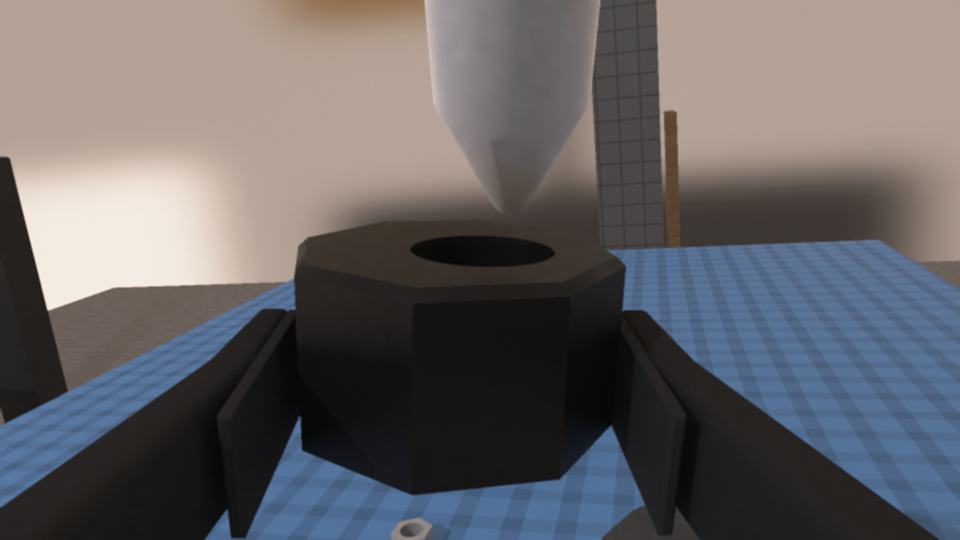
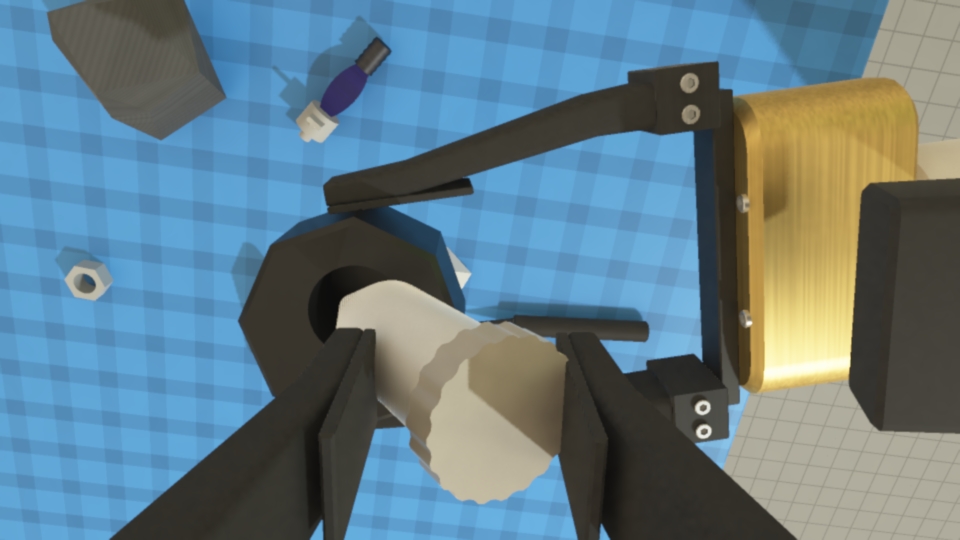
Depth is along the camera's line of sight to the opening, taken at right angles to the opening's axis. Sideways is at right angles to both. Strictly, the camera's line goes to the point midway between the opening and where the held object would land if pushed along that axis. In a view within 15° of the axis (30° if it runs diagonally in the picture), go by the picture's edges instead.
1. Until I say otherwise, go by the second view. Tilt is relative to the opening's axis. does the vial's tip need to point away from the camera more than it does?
no

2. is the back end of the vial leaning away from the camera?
no

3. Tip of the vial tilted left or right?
Left

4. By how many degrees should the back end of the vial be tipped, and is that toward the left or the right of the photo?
27°, toward the left.

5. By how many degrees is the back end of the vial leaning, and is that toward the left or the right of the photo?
27°, toward the right.

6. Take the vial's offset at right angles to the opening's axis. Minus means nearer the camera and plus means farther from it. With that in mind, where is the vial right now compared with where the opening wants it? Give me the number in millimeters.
-4.2 mm

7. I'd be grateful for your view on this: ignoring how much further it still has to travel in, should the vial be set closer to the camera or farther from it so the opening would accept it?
farther

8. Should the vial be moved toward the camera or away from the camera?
away from the camera
